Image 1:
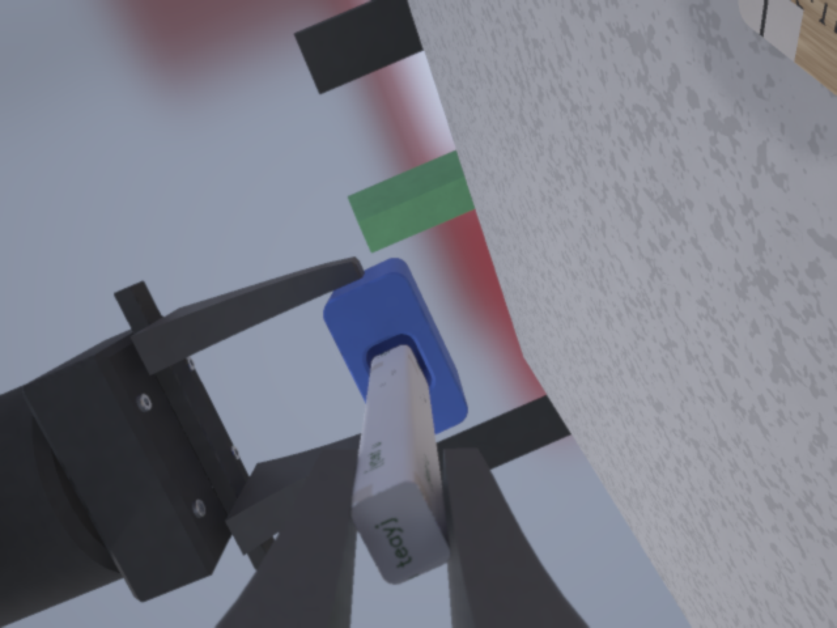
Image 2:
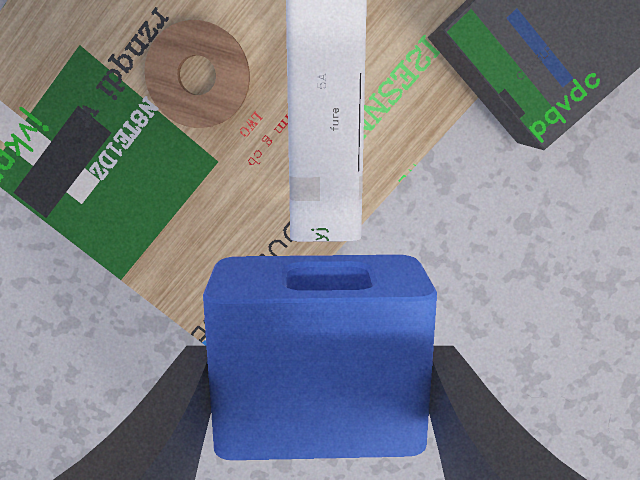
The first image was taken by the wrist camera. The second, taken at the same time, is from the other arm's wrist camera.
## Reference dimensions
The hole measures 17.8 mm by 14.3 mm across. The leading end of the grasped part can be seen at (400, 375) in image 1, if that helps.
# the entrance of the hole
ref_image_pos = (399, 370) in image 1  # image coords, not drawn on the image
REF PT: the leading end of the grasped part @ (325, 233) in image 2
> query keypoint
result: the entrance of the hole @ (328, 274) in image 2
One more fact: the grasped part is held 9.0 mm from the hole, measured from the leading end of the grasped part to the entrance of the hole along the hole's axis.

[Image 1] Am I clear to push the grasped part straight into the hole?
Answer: Yes. It's lined up and straight, so slide it straight in.

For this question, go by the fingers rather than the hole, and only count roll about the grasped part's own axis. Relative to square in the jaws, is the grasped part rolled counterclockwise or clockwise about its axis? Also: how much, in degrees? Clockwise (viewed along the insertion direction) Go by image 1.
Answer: 25° counterclockwise

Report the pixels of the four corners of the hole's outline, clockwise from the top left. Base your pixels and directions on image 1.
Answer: (360, 352), (409, 330), (436, 387), (389, 409)

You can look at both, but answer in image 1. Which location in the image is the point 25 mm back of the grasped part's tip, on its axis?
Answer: (400, 404)

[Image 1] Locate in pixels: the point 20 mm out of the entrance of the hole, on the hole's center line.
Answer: (398, 391)

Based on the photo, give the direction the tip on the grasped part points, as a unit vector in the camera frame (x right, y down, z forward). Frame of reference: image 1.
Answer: [-0.03, -0.18, 0.98]

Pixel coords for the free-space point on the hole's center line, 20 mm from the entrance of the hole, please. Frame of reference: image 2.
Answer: (329, 182)

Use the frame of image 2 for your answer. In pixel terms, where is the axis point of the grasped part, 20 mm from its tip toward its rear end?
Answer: (325, 136)

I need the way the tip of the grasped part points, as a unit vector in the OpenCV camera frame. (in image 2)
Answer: [0.00, 0.95, 0.31]

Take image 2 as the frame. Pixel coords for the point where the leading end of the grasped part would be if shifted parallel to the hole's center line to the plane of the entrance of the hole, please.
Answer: (325, 273)

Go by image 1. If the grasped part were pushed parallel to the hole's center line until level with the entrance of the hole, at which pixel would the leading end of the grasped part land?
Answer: (400, 366)
